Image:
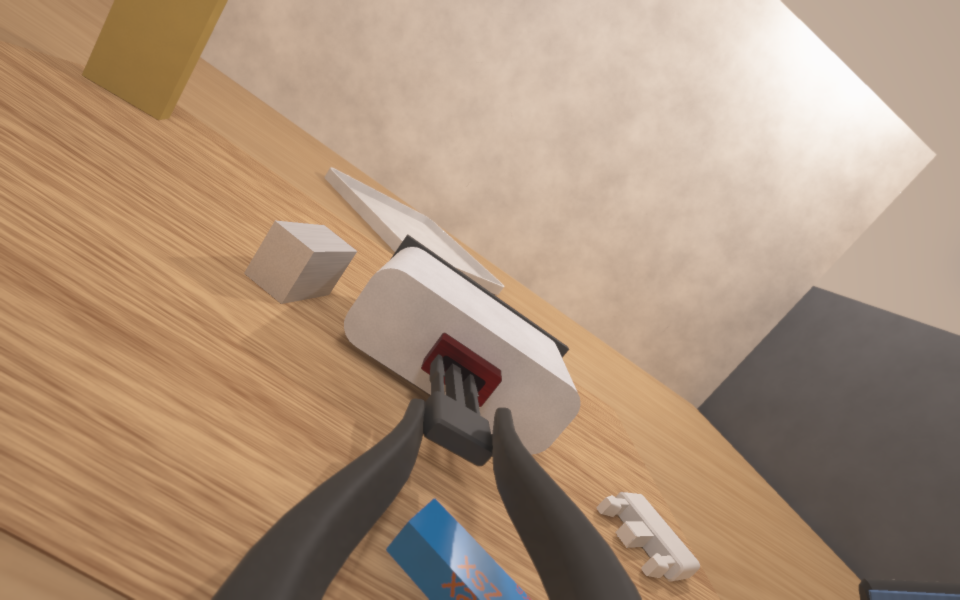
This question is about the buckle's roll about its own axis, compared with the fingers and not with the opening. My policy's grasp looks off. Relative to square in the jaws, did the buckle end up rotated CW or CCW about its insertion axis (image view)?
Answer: CW
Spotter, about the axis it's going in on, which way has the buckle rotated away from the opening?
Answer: Clockwise
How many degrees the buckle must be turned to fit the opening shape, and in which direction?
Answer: 2° counterclockwise
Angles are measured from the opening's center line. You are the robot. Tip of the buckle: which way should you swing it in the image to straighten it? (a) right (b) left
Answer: a
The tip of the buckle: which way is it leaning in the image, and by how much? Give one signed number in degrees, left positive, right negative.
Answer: 7°
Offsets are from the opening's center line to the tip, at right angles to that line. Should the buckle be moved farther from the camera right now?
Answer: Yes
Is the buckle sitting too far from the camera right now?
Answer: No
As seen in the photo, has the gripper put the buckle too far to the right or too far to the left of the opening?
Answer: It has put it too far to the left.
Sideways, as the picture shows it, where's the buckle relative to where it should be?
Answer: Too far left
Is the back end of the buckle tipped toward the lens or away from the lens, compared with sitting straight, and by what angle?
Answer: Away from the lens, 6°
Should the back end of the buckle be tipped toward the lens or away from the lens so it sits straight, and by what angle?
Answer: Toward the lens, 6°
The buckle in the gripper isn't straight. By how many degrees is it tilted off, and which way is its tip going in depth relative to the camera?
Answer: 6°, tip toward the camera
